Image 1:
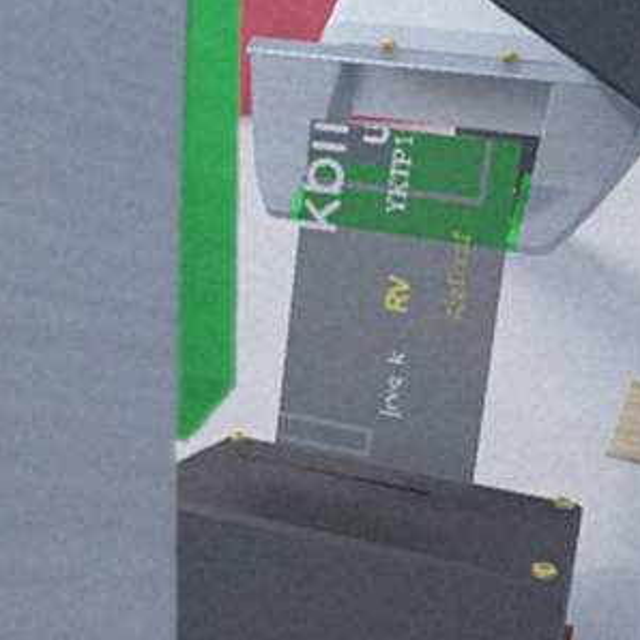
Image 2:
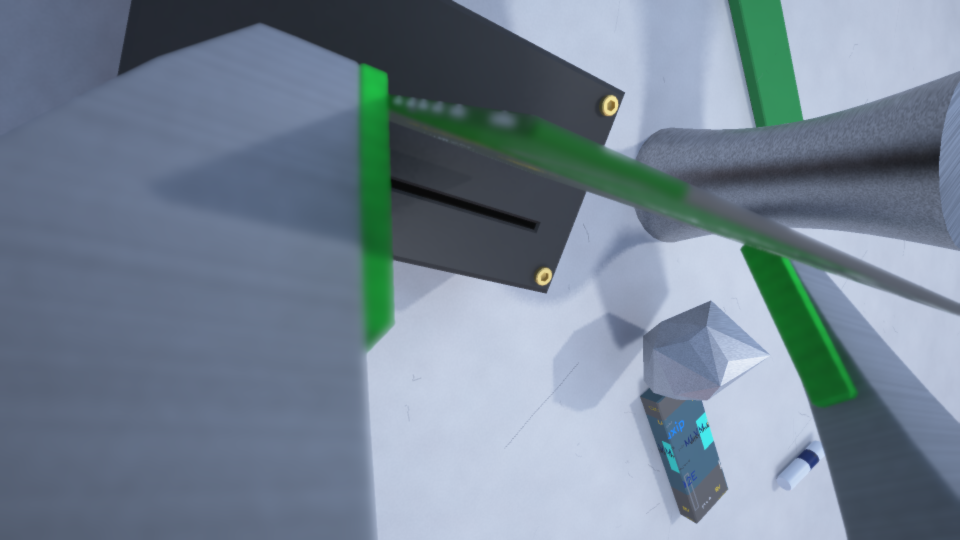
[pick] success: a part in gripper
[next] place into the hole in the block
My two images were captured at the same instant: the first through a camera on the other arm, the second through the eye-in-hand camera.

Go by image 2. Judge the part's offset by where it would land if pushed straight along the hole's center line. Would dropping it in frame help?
Yes
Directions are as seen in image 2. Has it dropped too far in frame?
No
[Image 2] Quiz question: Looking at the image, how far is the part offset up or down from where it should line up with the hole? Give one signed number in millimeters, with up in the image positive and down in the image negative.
+12 mm
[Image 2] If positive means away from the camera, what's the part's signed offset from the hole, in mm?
-16 mm
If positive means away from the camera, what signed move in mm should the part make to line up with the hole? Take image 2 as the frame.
+16 mm
